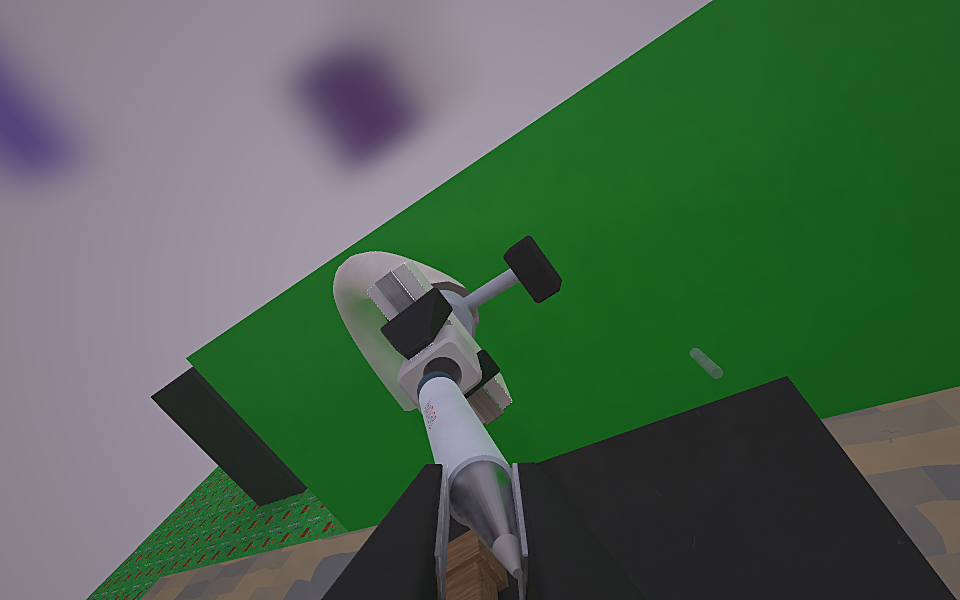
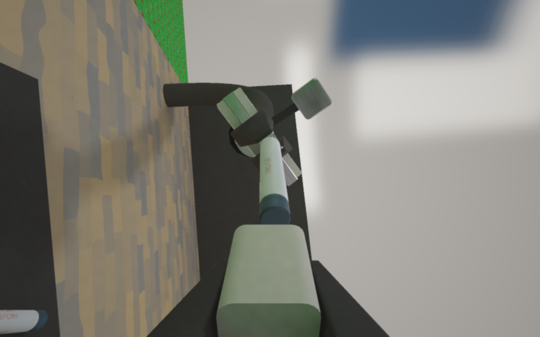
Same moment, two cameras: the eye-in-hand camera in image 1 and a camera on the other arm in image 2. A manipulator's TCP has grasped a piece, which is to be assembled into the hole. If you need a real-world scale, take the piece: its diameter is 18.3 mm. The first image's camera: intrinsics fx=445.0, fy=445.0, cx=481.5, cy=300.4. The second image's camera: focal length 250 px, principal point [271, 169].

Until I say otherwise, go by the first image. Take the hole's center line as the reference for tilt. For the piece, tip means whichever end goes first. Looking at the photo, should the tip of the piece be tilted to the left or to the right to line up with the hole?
To the right.
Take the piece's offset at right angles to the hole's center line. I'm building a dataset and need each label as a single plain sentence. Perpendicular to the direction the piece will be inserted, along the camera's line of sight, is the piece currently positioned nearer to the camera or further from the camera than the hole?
It is positioned nearer to the camera.
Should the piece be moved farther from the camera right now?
Yes
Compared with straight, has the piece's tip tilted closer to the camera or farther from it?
Farther from the camera.
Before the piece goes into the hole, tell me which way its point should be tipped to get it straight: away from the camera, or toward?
Toward
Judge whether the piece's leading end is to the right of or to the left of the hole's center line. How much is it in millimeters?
2 mm left
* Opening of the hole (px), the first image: [442, 375]
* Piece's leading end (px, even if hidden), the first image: [436, 390]
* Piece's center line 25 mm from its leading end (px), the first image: [443, 405]
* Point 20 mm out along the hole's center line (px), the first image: [441, 387]
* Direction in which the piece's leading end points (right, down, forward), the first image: [-0.21, -0.05, 0.98]
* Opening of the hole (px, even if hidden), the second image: [269, 254]
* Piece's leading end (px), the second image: [275, 219]
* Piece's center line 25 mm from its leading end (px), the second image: [273, 194]
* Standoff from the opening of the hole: 30 mm
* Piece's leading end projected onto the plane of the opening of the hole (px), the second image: [276, 255]
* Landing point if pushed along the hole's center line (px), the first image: [438, 372]
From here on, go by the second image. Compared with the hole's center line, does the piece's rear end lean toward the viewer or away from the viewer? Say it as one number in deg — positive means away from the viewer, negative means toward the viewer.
-9
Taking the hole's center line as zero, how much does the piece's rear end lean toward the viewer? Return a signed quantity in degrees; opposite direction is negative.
+9
